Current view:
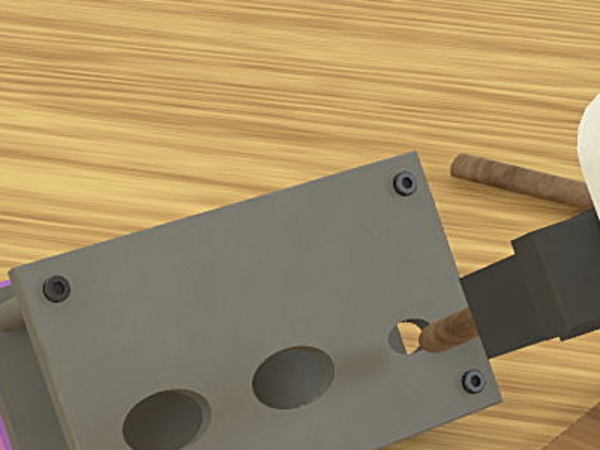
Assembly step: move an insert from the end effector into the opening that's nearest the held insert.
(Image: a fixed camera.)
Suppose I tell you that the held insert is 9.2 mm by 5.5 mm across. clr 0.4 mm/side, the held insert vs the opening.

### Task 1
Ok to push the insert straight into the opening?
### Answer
Not yet. Tilt the insert's rear end 4 deg toward the bottom of the picture, pivoting on its tip. Move the insert 1.7 mm toward the top of the picture. Then guide it straight in.
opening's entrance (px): [410, 336]
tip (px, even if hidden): [438, 337]
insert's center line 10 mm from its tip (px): [467, 324]
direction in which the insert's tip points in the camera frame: [-0.43, 0.20, 0.88]
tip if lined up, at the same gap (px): [434, 328]
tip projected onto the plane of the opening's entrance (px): [414, 345]
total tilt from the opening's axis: 4 deg
